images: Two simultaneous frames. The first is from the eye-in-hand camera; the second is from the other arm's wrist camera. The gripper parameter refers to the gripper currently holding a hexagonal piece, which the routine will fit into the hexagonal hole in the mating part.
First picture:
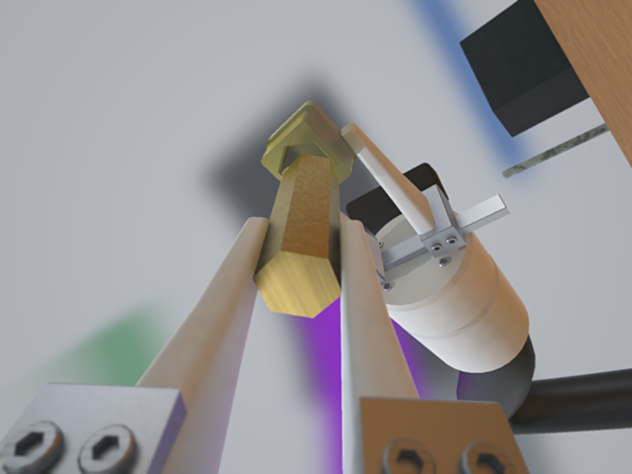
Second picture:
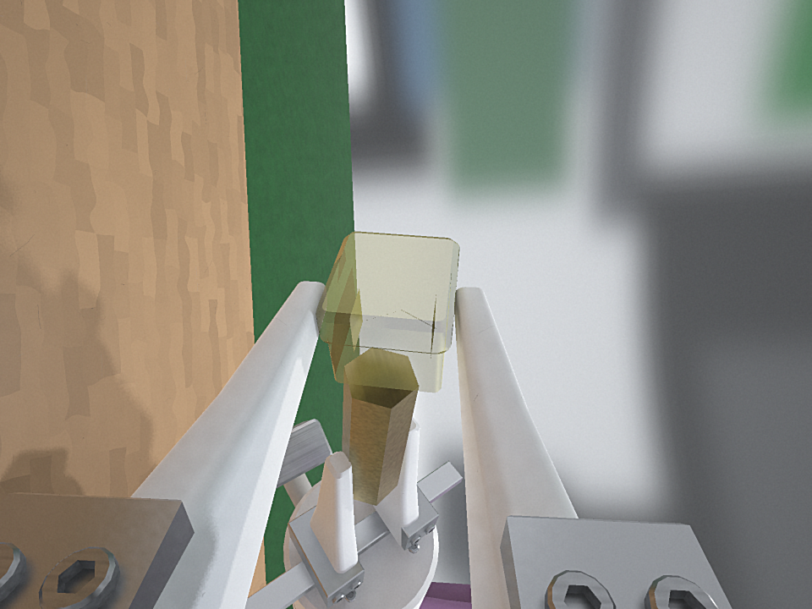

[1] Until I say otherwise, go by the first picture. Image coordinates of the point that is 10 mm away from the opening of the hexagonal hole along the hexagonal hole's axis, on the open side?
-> (301, 178)
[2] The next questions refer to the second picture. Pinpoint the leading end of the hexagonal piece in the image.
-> (381, 376)
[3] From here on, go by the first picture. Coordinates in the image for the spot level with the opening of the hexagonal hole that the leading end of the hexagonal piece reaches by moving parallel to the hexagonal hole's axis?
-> (315, 164)
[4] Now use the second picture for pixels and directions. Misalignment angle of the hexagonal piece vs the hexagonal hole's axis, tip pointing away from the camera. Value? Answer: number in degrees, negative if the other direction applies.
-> -1
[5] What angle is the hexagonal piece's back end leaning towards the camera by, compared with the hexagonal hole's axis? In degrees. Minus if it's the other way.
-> -1
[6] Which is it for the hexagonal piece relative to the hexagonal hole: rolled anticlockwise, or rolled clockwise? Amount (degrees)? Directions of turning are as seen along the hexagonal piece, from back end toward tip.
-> 24° clockwise
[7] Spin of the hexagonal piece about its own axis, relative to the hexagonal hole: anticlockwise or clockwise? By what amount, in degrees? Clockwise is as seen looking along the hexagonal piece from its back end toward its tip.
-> 24° clockwise
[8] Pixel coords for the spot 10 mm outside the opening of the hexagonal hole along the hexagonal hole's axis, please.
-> (396, 366)
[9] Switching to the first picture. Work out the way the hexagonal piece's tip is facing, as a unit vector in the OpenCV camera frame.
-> [0.04, -0.55, 0.83]
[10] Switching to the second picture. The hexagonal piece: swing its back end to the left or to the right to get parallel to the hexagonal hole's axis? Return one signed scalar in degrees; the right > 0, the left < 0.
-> 7
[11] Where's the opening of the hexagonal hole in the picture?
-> (395, 342)
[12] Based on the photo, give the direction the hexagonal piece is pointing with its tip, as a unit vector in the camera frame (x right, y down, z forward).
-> [0.11, -0.71, -0.70]
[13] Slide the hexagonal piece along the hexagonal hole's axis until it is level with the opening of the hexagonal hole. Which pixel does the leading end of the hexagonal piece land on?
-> (379, 345)
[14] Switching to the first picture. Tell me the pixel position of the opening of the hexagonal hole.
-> (305, 167)
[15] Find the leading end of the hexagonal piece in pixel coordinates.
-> (311, 179)
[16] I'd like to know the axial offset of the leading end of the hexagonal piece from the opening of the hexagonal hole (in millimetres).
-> 12.7
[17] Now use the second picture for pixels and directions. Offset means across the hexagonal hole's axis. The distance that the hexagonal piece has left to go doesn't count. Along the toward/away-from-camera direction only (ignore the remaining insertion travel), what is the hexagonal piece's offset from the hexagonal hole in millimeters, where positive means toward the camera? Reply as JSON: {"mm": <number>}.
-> {"mm": 0.9}
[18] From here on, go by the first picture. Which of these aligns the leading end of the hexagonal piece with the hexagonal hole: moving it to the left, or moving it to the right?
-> left
